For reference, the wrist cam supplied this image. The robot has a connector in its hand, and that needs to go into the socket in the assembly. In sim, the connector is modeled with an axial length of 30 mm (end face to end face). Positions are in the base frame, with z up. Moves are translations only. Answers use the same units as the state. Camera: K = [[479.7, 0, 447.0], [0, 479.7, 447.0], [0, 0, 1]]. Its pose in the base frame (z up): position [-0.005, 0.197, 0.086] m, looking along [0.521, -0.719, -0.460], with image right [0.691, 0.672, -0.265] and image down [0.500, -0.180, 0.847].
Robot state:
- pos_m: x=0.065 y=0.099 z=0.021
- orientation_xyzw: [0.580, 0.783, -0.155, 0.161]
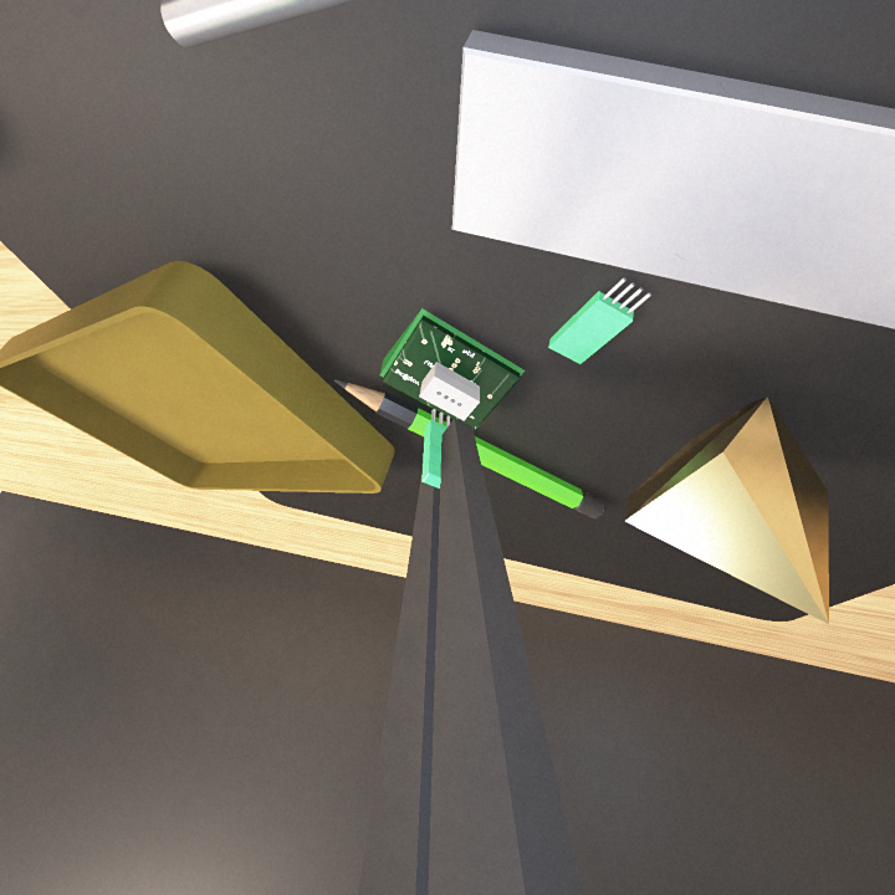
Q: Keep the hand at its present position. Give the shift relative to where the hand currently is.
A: x=0.000 y=0.000 z=0.000

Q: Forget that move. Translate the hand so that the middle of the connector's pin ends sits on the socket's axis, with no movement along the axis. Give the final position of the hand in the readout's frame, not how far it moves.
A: x=0.065 y=0.101 z=0.020
